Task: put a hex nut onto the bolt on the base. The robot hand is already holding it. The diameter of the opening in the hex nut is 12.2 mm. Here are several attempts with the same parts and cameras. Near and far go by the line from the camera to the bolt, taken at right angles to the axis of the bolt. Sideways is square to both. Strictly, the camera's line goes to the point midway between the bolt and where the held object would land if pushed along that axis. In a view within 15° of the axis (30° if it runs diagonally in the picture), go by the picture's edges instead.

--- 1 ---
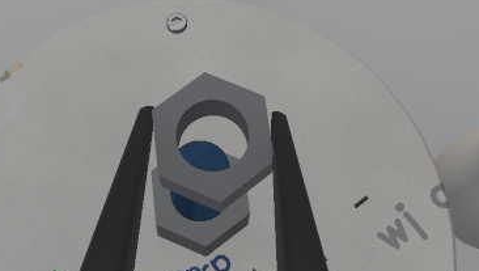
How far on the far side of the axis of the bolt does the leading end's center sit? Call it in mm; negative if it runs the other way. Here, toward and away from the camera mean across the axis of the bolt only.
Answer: -0.2

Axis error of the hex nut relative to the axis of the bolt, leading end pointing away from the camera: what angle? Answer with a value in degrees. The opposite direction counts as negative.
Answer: 5
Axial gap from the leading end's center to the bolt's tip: 12.2 mm

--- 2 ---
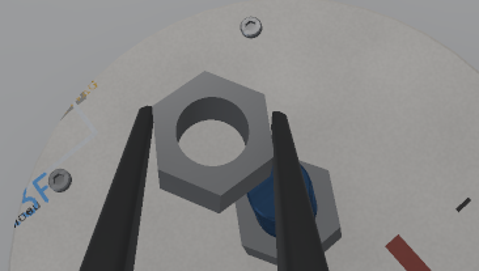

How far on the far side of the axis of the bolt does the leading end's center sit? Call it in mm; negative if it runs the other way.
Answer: 9.0
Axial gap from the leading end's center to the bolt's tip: 6.1 mm

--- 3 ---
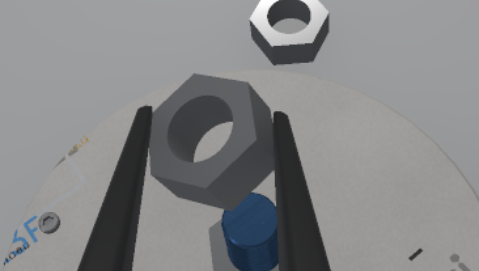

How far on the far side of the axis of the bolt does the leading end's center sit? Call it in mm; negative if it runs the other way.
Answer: 1.1

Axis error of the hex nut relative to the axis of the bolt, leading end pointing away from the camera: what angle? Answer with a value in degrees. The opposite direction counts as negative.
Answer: -4
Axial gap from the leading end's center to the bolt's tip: 28.3 mm

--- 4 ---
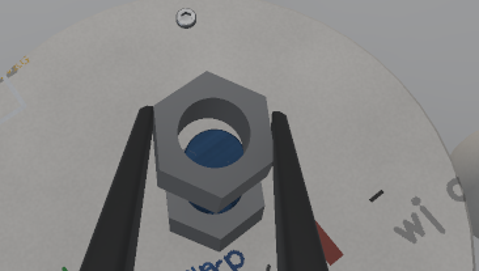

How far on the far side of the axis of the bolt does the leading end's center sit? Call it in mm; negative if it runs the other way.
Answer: -1.8

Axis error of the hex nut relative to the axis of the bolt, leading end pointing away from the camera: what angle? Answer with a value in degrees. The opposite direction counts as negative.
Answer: 2
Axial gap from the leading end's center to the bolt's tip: 8.0 mm

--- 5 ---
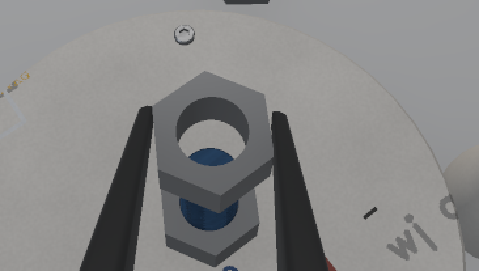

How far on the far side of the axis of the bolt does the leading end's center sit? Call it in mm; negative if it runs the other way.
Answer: 0.0

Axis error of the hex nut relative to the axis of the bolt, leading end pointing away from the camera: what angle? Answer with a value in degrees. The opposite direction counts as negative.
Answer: 0
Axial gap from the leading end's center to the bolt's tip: 12.9 mm
